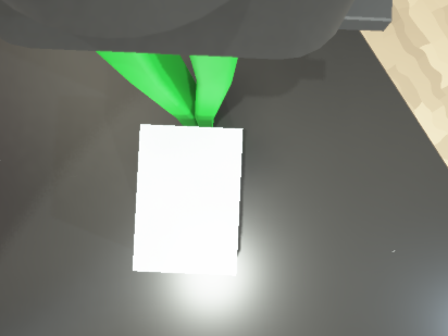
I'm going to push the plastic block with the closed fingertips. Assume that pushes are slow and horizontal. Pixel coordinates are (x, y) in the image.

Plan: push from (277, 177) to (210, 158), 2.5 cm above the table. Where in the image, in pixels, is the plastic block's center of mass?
(193, 201)

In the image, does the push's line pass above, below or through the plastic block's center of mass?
Above it

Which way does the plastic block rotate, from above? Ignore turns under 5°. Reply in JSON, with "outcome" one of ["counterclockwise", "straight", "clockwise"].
{"outcome": "counterclockwise"}
